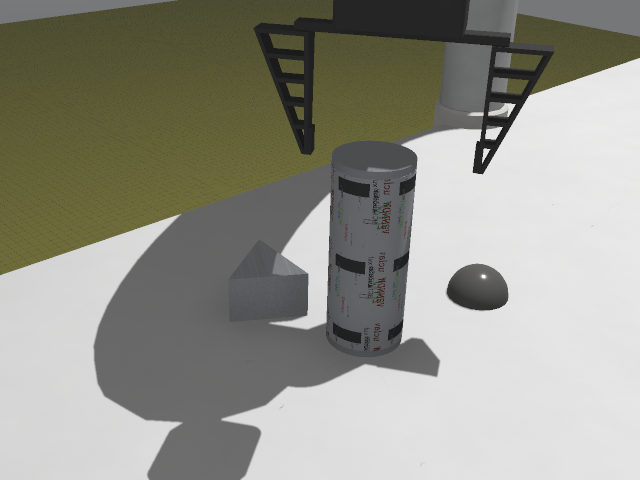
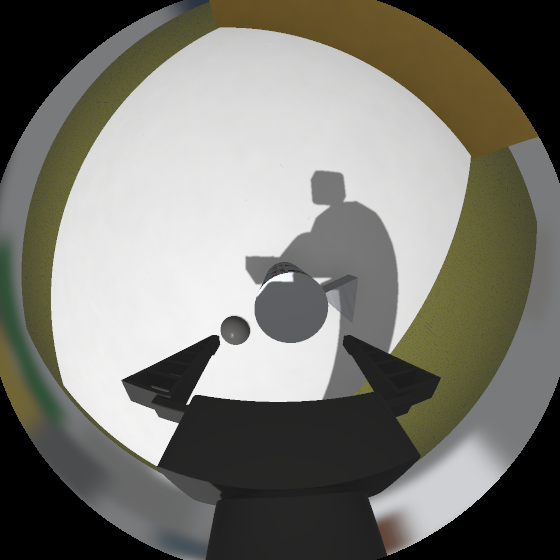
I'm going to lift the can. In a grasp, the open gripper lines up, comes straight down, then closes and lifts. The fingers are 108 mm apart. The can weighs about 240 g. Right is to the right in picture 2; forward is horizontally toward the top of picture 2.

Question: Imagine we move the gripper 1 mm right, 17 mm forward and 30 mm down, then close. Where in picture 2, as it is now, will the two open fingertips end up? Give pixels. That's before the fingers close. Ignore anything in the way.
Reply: (227, 310) and (335, 311)

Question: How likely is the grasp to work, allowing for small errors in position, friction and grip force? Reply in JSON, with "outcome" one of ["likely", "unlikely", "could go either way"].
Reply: {"outcome": "could go either way"}

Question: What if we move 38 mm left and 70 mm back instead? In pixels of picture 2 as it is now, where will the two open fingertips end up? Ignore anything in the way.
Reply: (196, 392) and (297, 399)

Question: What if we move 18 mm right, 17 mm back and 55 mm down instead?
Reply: (249, 332) and (340, 331)

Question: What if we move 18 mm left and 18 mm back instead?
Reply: (204, 355) and (321, 359)

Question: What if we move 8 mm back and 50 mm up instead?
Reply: (201, 383) and (363, 382)

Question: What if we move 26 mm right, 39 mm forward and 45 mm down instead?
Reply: (254, 286) and (354, 287)

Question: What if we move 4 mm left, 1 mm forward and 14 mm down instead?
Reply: (219, 332) and (334, 333)

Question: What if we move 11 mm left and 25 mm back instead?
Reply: (212, 362) and (328, 364)
